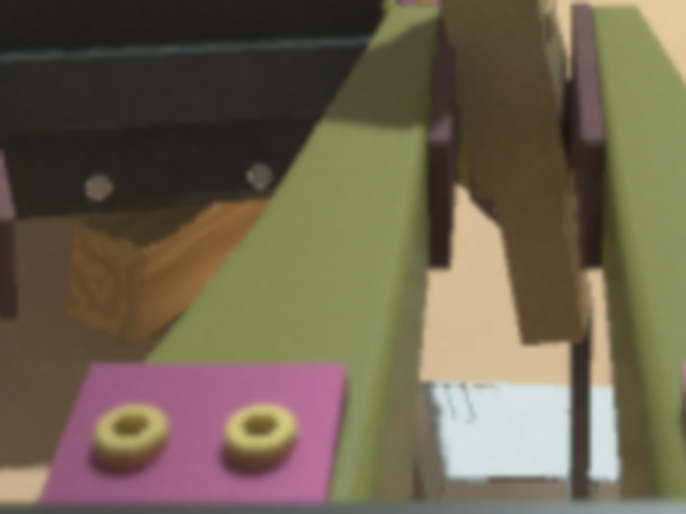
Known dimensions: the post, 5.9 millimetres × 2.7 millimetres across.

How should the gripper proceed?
Swing the held part's tail end 10° right, pivoting on its leading end. Twist it 8° counterclockwise, as seen from its tail end. Shift the held part 2.9 mm right and 9.9 mm to the far side. Then slide it straight on.

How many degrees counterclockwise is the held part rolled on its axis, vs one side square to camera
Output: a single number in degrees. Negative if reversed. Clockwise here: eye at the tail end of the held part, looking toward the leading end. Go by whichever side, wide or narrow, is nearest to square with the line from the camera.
-11

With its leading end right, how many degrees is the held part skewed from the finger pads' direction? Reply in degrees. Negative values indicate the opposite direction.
10

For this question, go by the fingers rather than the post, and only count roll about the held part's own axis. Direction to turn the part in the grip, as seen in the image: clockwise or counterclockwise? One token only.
counterclockwise

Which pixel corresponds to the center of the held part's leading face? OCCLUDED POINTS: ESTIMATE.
(557, 322)

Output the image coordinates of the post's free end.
(581, 289)

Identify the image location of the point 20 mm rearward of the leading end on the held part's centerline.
(530, 168)

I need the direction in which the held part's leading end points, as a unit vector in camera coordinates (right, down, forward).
[0.17, 0.95, 0.26]

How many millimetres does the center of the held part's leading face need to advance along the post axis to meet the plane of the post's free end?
0.8 mm

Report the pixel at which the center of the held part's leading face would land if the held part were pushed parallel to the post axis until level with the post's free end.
(557, 328)
